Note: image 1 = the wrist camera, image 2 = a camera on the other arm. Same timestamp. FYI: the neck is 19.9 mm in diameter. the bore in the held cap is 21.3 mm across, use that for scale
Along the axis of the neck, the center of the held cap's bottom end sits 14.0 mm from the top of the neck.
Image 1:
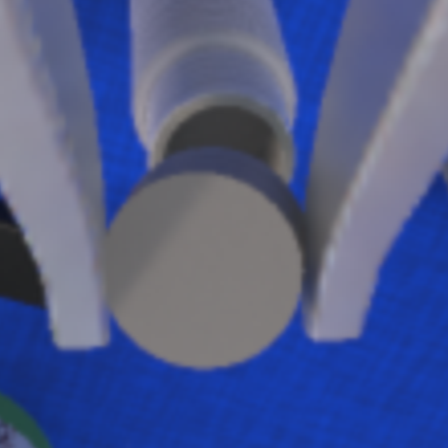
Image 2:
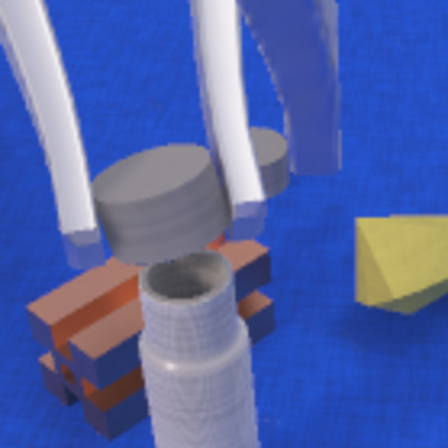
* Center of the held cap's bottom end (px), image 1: [212, 240]
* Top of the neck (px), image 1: [222, 162]
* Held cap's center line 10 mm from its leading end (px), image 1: [203, 263]
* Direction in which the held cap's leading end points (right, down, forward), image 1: [0.14, -0.42, 0.90]
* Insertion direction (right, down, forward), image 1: [-0.03, -0.61, 0.79]
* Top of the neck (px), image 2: [185, 273]
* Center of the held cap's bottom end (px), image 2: [171, 234]
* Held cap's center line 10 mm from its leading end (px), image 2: [155, 190]
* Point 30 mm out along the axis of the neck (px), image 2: [169, 153]
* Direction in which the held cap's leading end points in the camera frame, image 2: [0.22, 0.85, 0.48]
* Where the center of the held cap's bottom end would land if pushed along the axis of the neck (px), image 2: [178, 288]
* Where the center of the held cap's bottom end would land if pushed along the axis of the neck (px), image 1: [206, 191]

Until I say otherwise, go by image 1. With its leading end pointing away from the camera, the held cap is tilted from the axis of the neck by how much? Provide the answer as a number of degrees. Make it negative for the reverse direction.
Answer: 14

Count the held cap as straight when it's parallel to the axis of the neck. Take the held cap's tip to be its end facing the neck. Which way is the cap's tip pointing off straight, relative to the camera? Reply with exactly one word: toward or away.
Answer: away

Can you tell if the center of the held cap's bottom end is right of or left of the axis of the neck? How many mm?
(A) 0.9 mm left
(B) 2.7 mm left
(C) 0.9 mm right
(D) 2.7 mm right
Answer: B

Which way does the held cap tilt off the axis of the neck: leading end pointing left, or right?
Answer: Right

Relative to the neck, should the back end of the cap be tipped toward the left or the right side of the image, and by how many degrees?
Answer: Toward the right side, 8 degrees

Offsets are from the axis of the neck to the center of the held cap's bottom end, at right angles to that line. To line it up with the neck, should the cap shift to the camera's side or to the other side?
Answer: the camera's side
